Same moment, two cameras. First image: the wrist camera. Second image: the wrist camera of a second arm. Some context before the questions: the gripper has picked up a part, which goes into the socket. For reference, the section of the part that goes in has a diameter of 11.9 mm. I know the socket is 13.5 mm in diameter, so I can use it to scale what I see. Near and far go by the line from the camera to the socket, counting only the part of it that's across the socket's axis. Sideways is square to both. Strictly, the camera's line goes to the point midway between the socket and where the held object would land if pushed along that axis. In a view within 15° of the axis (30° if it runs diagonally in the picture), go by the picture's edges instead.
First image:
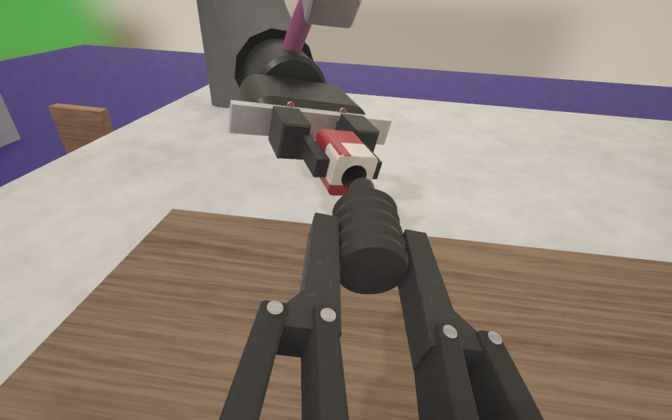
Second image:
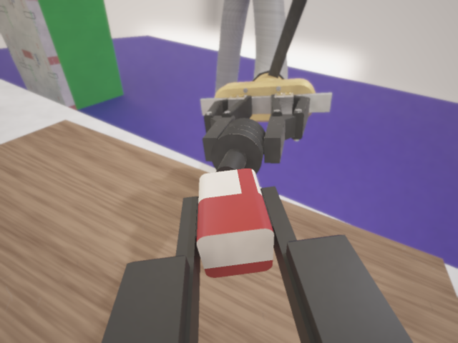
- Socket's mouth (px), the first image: [354, 177]
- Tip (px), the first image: [361, 187]
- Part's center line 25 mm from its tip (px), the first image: [365, 223]
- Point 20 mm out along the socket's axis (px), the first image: [370, 199]
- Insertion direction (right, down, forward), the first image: [-0.34, -0.57, 0.75]
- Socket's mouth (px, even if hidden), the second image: [227, 192]
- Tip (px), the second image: [227, 177]
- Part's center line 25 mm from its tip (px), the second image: [237, 154]
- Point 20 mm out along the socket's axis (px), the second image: [224, 166]
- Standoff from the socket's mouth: 10.4 mm
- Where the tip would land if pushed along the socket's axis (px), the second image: [229, 191]
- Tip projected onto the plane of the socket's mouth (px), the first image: [353, 176]

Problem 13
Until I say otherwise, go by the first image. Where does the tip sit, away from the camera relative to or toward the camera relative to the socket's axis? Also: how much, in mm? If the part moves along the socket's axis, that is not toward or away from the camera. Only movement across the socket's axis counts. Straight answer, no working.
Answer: Toward, 0.6 mm

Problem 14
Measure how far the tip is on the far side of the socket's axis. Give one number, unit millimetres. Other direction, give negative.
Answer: -0.6

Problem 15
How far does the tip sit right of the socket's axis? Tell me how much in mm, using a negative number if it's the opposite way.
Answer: -0.1

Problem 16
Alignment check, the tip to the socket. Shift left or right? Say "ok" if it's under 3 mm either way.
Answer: ok

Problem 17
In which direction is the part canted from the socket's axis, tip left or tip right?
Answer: Right

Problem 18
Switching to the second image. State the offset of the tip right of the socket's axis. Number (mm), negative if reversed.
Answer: 0.5
